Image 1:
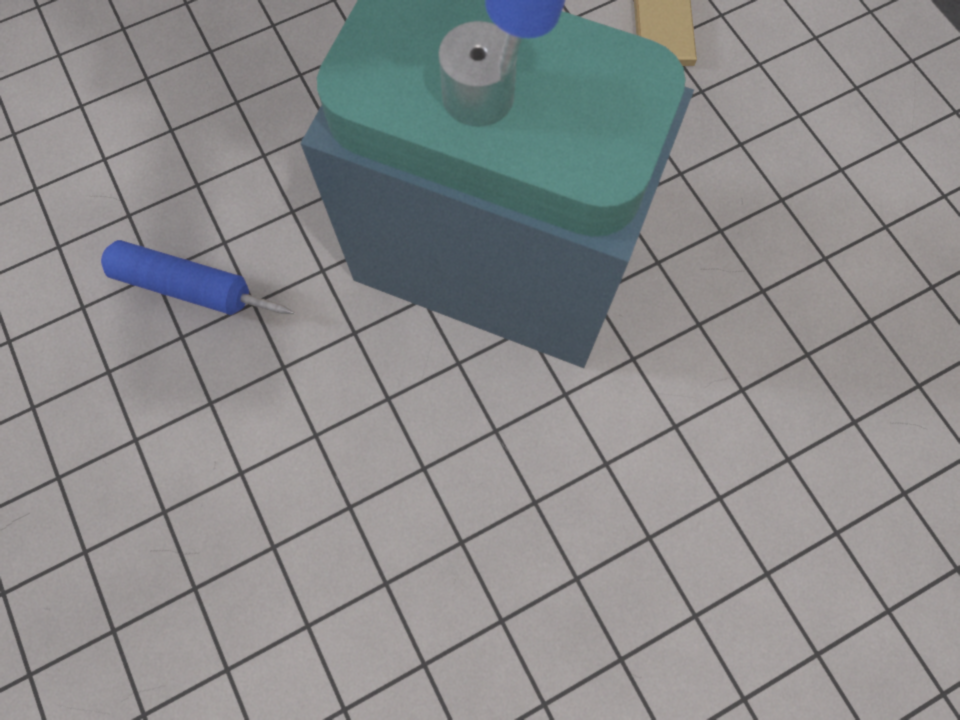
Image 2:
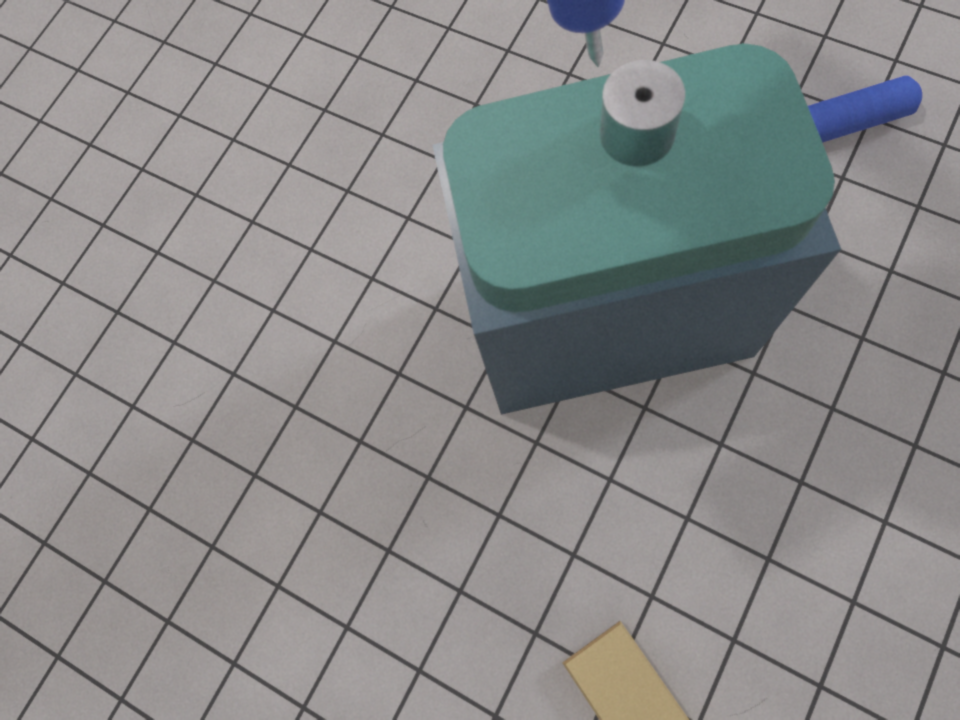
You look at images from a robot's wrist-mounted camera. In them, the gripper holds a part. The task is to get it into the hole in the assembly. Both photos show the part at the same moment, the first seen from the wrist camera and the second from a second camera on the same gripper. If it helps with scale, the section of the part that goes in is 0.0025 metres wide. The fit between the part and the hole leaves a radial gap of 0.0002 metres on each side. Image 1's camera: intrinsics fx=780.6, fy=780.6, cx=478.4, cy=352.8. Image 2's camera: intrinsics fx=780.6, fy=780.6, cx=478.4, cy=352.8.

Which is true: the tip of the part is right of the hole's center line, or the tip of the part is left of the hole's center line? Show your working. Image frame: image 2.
Leading end at (598, 66), hole at (643, 94)
Gap along the axis ≈ 2.5 mm
Pushed straight in, it lands at (597, 76)
Its miss has a component of 48.1 px left
Scale that way ≈ 6.02 px/mm
Offset = 48.1 / 6.02 = 8.0 mm
Answer: left
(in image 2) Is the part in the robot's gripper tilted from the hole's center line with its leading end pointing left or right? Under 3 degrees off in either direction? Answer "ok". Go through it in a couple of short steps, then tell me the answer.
Leading end at (598, 66)
10 mm back along its center line: (591, 29)
If it were straight, that would be at (601, 24)
The difference has a component of 8.3 px left
At about 6.53 px/mm, that's 8.3 / 6.53 = 1.3 mm
Its top leans asin(1.3 / 10) = 7° that way, so its leading end points right
Answer: right
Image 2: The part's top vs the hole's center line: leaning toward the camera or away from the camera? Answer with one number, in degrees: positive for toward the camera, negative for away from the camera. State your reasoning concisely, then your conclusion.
Leading end at (598, 66)
10 mm back along its center line: (591, 29)
If it were straight, that would be at (601, 24)
The difference has a component of 5.1 px toward the camera
At about 5.45 px/mm, that's 5.1 / 5.45 = 0.9 mm
Its top leans asin(0.9 / 10) = 5° that way, so its leading end points away from the camera
Answer: 5
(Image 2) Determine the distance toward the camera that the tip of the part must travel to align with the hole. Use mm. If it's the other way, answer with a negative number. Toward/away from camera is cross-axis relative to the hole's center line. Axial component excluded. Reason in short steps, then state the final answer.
Image 2: leading end at (598, 66), hole at (643, 94)
Image 1: leading end at (501, 80), hole at (478, 53)
Let g be the gap along the axis, d the offset away from image 2's camera, and s the offset to the right in image 2
s ≈ -8.0 mm
In image 2 it looks 3.5 mm out along the axis: 0.58 g + 0.81 d + 0.04 s = 3.5
In image 1 it looks -4.3 mm out along the axis: 0.63 g - 0.57 d + 0.53 s = -4.3
Solving: g = 2.5 mm, d = 2.9 mm
Answer: 2.9
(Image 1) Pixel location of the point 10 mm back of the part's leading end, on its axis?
(513, 40)
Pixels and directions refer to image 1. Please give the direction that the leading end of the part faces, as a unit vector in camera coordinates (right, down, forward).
[-0.15, 0.29, 0.94]
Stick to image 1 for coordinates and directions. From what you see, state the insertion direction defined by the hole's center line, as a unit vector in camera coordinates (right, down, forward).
[0.00, 0.31, 0.95]
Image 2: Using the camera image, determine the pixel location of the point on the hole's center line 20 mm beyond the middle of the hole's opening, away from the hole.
(657, 8)
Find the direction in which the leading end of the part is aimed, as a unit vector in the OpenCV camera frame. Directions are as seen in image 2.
[0.24, 0.22, 0.95]
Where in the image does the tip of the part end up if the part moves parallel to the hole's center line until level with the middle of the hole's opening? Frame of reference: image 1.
(501, 90)
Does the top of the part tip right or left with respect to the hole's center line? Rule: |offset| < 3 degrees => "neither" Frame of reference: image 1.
right
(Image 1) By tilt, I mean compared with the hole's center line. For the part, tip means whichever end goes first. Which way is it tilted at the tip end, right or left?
left
